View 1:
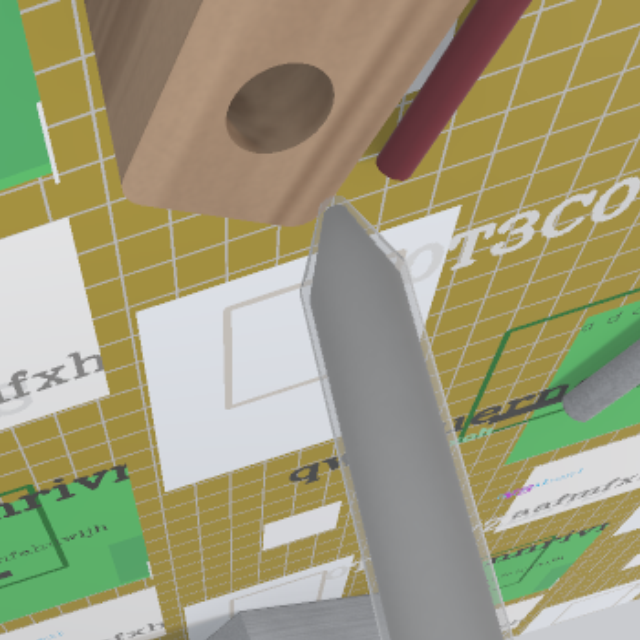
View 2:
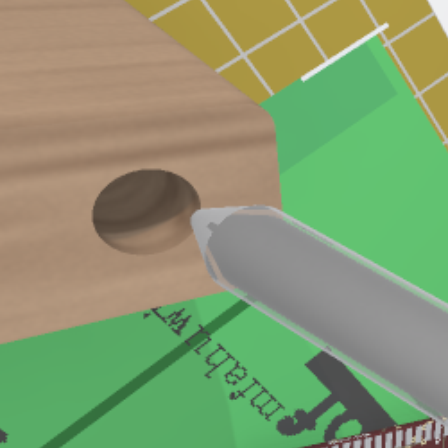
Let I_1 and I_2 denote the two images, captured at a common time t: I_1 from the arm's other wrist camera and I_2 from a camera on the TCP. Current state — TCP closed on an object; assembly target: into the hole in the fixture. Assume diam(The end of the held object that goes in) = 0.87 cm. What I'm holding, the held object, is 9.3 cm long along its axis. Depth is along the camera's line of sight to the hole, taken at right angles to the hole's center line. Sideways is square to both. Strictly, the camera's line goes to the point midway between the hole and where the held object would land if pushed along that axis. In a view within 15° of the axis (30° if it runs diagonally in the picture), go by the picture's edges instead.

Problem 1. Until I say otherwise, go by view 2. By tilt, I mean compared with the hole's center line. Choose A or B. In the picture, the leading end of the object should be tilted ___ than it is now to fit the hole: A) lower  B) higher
B
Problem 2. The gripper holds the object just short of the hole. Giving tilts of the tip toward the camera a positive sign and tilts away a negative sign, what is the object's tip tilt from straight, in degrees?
+1.9°
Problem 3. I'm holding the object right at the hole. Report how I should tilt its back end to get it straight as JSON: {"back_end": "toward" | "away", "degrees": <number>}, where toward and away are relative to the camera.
{"back_end": "toward", "degrees": 1.9}
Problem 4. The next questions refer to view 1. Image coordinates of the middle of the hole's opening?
(279, 110)
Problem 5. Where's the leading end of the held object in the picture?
(332, 203)
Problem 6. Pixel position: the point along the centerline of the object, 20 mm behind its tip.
(386, 412)
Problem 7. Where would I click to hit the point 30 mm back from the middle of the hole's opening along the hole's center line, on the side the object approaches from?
(370, 383)
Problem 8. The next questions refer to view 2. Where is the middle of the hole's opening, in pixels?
(148, 212)
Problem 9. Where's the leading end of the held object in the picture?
(202, 219)
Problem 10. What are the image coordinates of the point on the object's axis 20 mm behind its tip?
(338, 299)
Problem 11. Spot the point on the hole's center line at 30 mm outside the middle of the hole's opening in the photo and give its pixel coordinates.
(297, 359)
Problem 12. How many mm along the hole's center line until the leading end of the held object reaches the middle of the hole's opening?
9.4 mm
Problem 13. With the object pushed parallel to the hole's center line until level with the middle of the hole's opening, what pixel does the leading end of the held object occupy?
(159, 178)
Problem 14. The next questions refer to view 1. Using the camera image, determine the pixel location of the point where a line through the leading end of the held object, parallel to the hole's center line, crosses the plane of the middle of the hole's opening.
(306, 129)
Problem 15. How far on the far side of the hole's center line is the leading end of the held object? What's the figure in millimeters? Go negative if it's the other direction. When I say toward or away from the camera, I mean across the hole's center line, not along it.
3.4
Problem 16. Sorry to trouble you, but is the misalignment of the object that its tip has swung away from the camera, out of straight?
No
